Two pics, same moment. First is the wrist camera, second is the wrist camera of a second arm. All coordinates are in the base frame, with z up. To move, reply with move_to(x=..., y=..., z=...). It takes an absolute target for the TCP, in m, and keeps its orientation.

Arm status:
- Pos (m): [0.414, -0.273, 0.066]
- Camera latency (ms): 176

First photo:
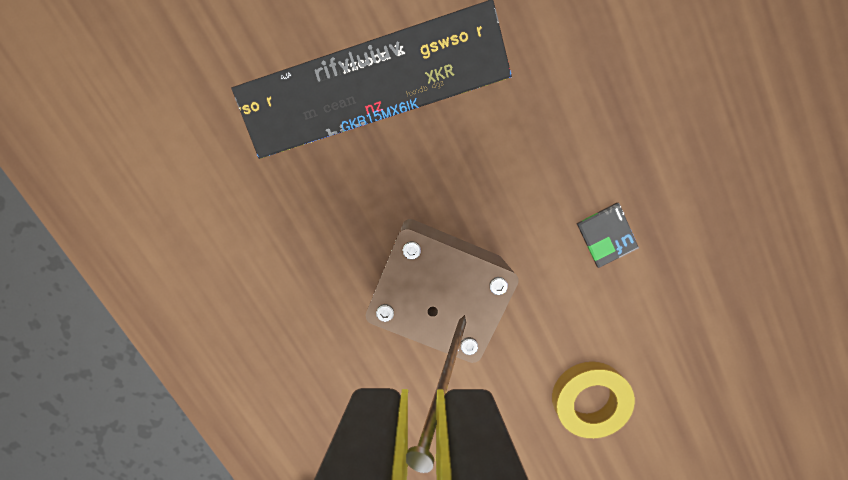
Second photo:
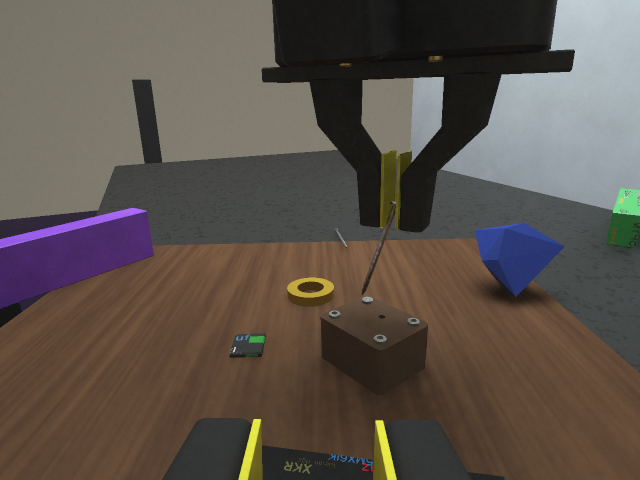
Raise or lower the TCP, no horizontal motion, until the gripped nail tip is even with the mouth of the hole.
move_to(x=0.414, y=-0.273, z=0.055)
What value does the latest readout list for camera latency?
176 ms
